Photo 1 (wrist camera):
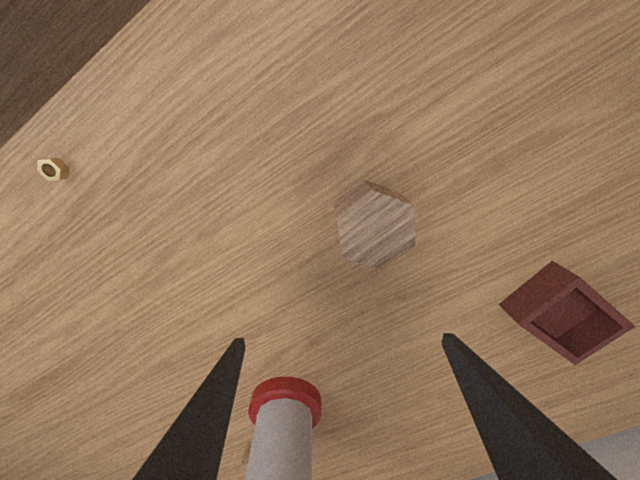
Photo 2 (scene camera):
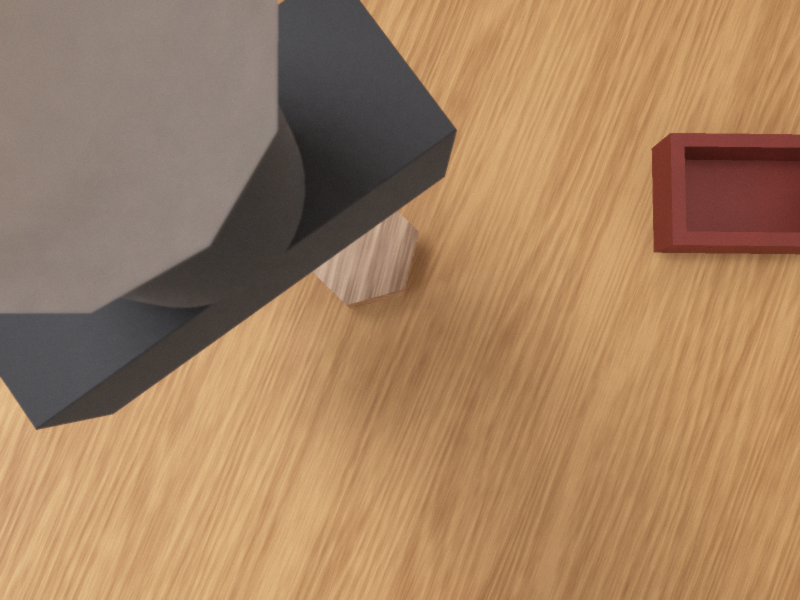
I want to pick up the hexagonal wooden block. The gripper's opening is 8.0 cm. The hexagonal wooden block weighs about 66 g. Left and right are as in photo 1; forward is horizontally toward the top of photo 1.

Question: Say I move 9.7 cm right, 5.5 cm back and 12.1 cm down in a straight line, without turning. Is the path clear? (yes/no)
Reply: yes
